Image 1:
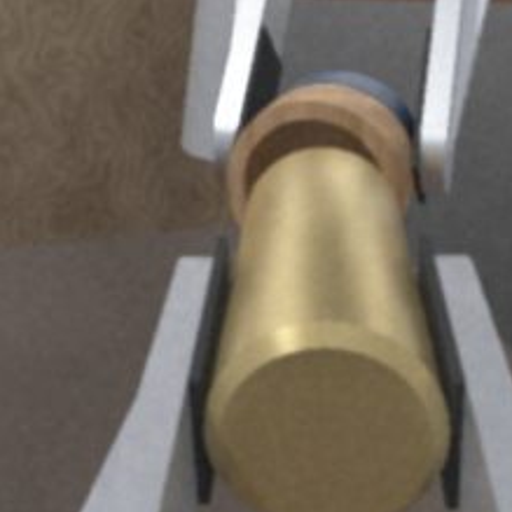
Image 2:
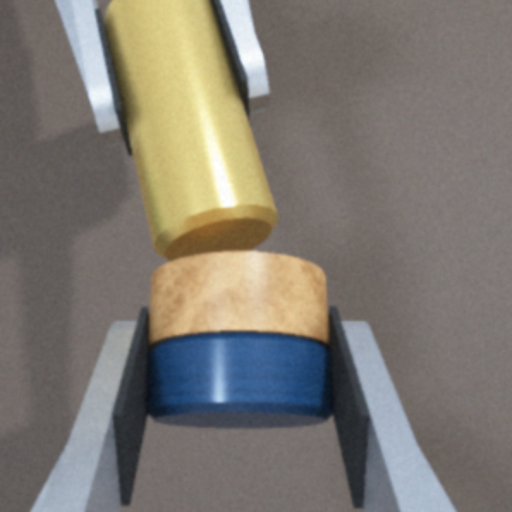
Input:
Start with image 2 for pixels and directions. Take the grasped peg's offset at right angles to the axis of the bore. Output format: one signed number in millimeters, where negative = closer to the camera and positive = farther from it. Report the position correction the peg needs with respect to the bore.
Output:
-2

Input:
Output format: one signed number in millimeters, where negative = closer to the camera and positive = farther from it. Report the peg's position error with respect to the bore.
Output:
2

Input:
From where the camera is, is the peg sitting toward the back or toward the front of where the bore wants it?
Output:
back

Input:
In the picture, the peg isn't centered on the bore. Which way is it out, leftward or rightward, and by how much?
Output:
Leftward, 4 mm

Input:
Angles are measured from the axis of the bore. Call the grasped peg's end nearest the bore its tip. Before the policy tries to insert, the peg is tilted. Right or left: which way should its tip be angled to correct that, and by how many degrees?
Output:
Left, 14 degrees

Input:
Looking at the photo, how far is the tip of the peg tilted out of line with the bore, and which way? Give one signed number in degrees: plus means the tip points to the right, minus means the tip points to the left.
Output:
14°
